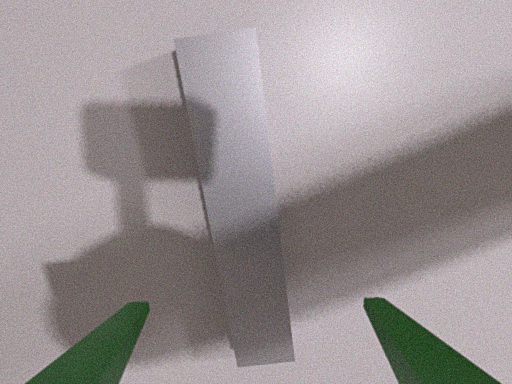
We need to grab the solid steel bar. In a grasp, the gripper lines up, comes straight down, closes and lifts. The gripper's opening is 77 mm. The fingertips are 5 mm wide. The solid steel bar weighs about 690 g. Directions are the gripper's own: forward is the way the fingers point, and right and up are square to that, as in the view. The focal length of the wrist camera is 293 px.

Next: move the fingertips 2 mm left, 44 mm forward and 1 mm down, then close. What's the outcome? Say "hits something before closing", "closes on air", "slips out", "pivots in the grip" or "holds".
holds

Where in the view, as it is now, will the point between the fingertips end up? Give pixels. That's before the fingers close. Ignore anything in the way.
(251, 247)

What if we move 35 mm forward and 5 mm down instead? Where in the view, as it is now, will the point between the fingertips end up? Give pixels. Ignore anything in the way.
(255, 264)

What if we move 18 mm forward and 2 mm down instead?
(256, 279)
